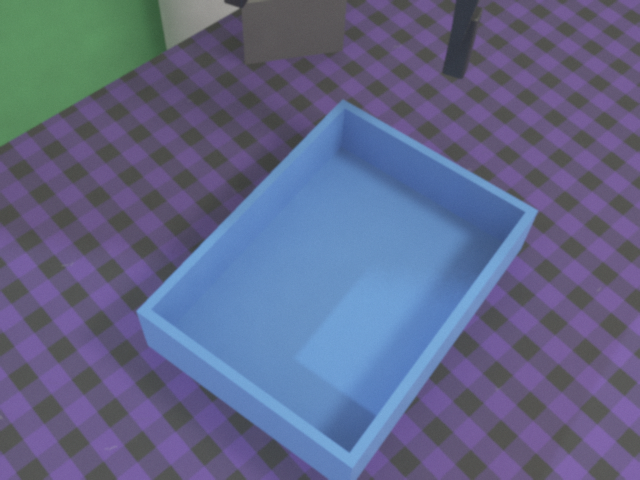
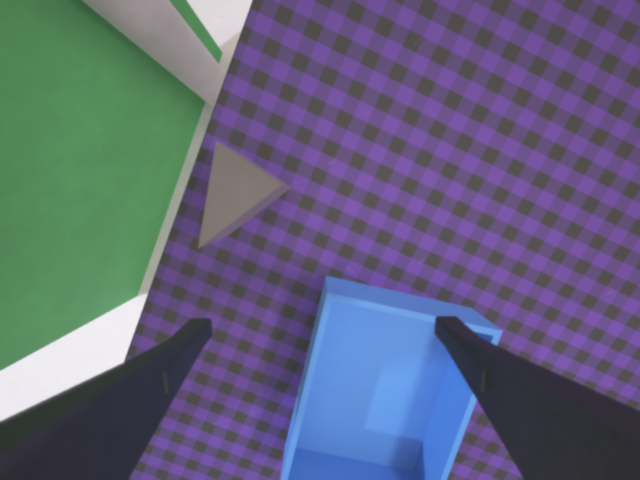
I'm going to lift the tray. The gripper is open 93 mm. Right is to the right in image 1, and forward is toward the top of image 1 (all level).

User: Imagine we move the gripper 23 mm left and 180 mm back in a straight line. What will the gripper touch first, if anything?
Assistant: Nothing
